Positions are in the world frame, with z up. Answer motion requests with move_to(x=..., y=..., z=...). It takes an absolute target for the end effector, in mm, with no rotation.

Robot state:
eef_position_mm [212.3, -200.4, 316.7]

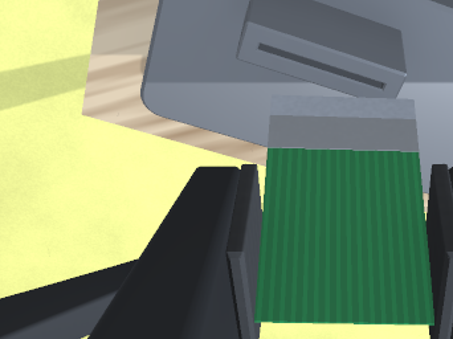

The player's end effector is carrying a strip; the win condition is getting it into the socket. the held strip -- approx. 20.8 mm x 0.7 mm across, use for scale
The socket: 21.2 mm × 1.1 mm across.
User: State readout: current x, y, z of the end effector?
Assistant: [212.3, -200.4, 316.7]
